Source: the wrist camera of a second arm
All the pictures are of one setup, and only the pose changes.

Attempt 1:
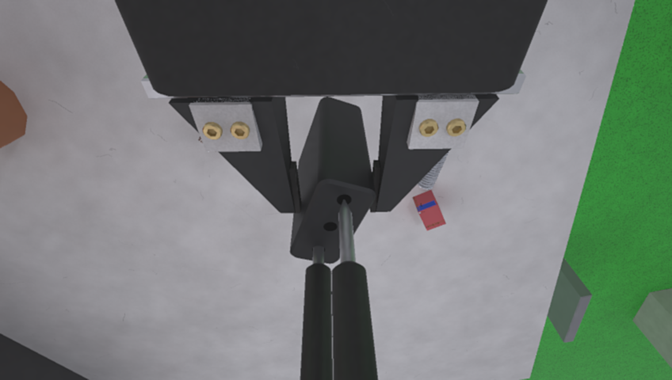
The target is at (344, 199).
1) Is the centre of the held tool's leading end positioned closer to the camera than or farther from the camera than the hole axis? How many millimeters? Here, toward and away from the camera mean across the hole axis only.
0 mm
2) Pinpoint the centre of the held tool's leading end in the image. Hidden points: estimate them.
(344, 200)
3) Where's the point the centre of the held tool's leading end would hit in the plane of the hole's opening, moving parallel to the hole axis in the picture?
(344, 199)
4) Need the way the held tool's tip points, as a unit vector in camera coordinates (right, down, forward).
[-0.03, -0.67, 0.74]

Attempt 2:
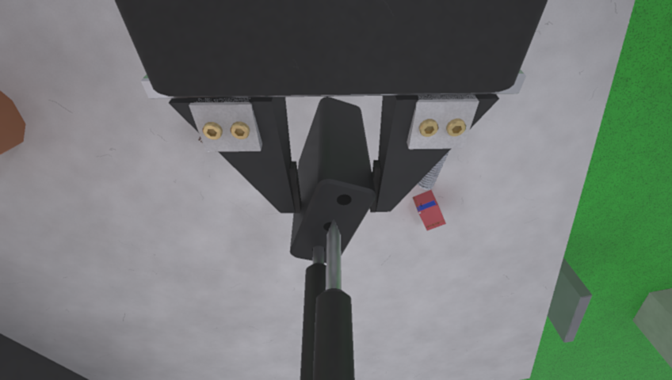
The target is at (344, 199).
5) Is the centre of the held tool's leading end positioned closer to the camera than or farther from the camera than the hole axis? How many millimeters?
Farther, 4 mm
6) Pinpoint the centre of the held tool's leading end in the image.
(333, 219)
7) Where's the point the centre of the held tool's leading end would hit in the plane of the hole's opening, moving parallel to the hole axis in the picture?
(333, 207)
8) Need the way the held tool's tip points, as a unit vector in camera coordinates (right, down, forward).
[-0.01, -0.69, 0.72]
